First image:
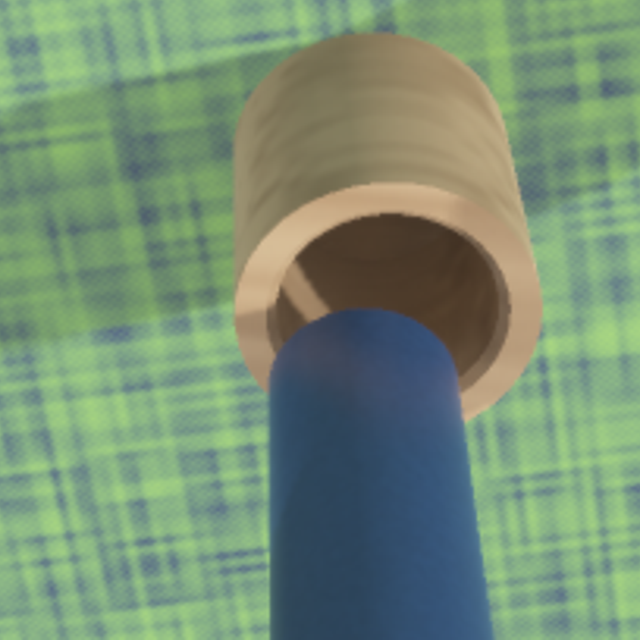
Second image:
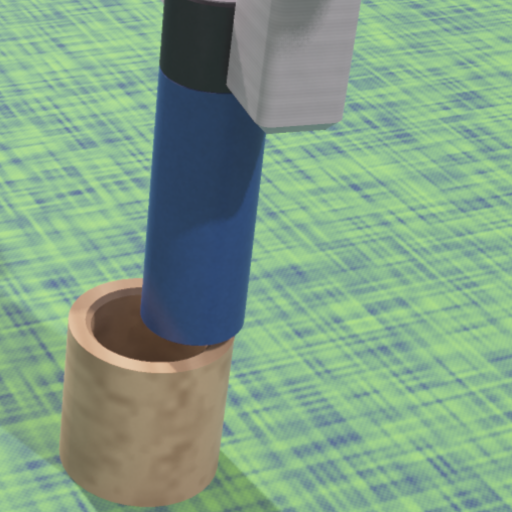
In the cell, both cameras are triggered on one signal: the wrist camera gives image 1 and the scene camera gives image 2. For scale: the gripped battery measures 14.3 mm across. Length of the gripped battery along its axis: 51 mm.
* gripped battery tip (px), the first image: [362, 386]
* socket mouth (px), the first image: [388, 315]
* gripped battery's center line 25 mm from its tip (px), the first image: [380, 619]
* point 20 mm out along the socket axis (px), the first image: [408, 492]
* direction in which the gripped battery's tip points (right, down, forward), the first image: [0.01, -0.36, 0.93]
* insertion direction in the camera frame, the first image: [0.00, -0.38, 0.93]
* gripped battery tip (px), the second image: [192, 317]
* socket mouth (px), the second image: [151, 323]
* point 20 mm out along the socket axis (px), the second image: [164, 198]
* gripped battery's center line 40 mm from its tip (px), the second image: [217, 54]
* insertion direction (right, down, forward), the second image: [-0.05, 0.87, 0.50]
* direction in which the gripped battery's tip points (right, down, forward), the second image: [-0.03, 0.86, 0.51]
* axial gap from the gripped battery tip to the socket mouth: 1.8 mm
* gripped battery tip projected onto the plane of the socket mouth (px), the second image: [190, 327]
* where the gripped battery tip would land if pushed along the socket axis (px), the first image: [361, 371]

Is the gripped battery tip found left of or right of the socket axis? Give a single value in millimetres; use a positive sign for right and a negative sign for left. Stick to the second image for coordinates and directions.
5.4

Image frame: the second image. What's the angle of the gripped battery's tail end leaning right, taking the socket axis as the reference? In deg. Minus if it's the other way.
-1

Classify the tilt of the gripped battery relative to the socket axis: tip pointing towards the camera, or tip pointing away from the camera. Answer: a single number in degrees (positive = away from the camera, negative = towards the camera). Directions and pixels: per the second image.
1

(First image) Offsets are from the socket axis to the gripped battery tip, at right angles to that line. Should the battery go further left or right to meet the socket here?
right

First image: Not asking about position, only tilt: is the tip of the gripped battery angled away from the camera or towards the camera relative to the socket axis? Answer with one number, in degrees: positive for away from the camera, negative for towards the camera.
1
